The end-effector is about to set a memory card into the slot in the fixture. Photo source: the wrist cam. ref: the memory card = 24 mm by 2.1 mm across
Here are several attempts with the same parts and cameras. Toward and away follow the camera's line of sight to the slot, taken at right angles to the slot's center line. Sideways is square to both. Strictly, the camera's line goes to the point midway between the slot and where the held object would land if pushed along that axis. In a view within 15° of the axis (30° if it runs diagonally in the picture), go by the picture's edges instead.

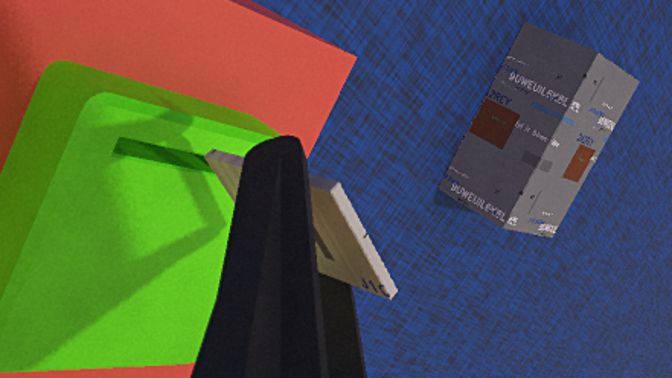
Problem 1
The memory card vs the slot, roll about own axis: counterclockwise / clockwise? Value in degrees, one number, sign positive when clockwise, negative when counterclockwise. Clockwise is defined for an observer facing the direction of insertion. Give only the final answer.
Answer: 37
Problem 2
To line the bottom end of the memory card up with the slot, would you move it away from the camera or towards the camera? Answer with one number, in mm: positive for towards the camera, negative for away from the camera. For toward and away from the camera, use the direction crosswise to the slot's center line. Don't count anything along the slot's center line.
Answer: 10.6
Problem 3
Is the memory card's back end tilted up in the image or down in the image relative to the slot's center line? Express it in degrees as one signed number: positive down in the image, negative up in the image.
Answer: -12
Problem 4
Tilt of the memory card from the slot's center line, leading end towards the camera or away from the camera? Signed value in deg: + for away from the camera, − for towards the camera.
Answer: 13
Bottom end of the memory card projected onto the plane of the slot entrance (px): (210, 179)

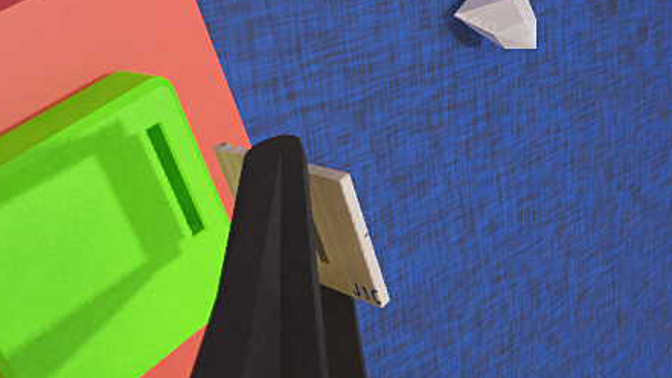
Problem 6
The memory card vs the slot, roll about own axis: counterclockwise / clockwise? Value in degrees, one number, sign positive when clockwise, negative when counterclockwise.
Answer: 0
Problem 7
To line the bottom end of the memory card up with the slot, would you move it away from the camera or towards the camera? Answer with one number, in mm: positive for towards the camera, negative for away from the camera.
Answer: 0.0
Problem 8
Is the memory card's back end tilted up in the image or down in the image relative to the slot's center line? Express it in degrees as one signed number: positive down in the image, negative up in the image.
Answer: 0
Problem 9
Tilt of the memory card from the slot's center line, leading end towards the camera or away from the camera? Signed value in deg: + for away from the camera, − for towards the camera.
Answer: 0
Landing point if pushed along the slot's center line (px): (178, 182)

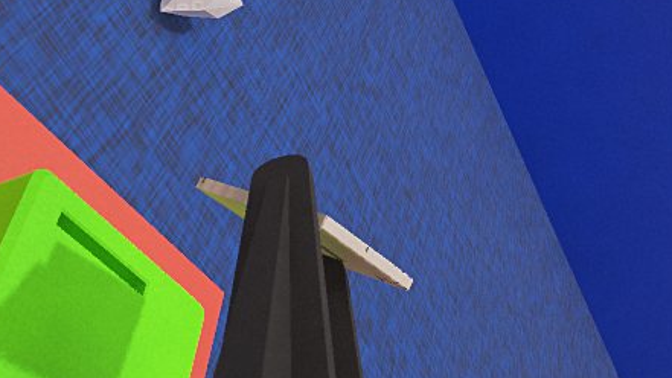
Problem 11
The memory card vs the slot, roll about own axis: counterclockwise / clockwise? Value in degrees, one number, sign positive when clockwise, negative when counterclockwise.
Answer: -10
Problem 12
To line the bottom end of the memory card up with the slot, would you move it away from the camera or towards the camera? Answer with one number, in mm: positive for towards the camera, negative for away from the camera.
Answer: 3.8
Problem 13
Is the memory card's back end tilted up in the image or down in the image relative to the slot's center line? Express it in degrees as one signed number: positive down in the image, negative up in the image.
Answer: 21
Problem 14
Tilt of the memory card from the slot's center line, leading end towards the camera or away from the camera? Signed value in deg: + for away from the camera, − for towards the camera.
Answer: 24
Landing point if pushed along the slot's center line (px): (117, 248)

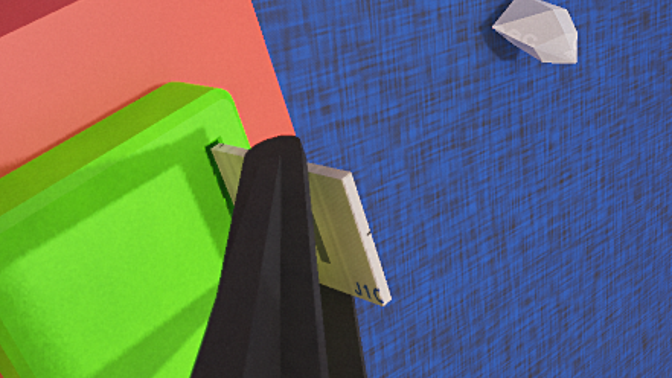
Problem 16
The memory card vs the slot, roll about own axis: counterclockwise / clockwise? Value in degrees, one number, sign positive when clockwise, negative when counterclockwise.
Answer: -1
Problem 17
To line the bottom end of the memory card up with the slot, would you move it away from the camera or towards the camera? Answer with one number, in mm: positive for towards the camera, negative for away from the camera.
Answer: 0.2
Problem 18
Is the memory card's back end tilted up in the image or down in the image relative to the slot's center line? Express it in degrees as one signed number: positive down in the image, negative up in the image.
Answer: -1
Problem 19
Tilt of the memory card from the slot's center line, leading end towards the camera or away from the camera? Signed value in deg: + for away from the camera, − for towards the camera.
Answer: -1
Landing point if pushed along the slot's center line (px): (237, 203)

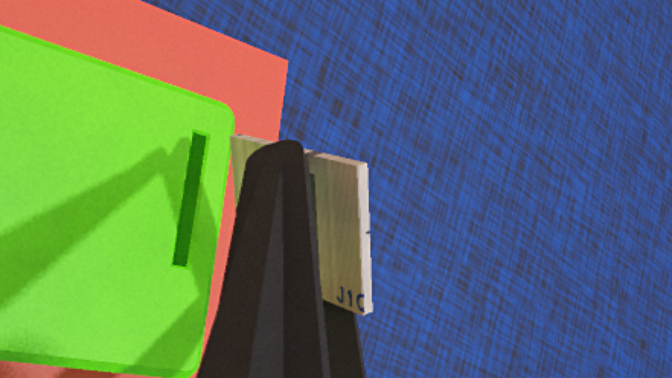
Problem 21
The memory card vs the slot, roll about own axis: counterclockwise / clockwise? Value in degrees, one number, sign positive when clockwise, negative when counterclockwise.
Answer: -27
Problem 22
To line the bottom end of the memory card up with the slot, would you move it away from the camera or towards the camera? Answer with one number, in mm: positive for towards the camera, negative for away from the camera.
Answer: 4.2
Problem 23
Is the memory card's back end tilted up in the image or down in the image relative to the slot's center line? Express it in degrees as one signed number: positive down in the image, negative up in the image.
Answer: 17
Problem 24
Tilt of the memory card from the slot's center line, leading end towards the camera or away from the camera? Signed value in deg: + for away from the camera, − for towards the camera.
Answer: -1
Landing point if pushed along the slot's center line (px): (212, 204)
